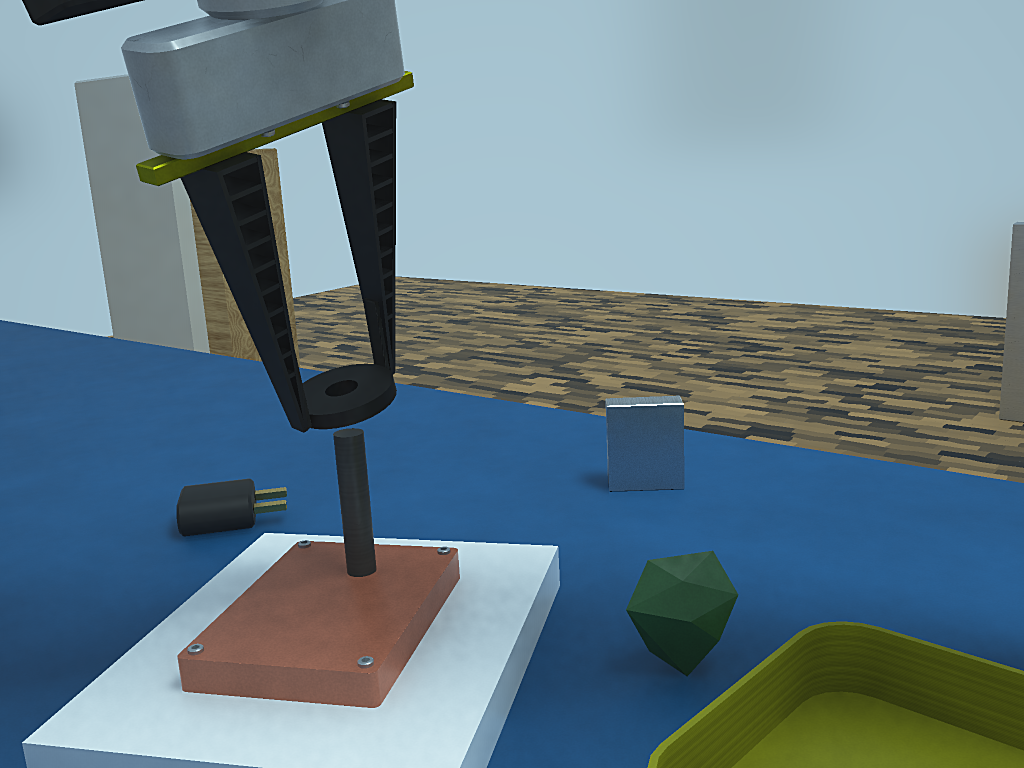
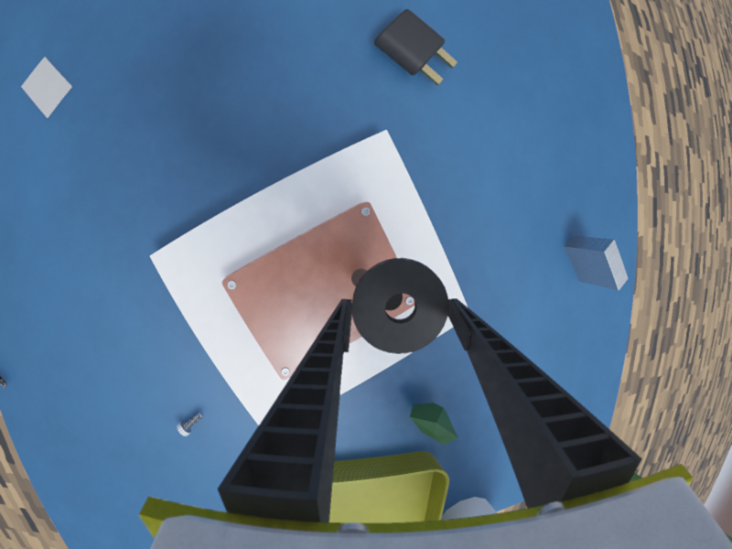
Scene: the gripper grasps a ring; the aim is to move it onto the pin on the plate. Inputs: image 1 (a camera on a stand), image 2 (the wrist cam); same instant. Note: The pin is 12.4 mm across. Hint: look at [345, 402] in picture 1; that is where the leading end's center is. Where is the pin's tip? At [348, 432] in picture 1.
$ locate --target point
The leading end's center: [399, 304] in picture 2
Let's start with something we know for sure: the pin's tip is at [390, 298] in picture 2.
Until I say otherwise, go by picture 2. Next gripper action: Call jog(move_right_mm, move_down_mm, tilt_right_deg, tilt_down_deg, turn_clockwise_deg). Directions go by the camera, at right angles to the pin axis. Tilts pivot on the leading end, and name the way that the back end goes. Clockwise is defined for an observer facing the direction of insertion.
jog(0.0, -0.2, 14, -2, 0)
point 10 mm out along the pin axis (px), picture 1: [346, 409]
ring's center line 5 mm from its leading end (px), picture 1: [342, 391]
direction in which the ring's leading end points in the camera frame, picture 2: [0.00, -0.18, 0.98]
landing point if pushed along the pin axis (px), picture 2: [390, 298]
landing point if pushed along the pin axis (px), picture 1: [348, 432]
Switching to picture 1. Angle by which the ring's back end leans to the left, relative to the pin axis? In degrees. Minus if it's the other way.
9
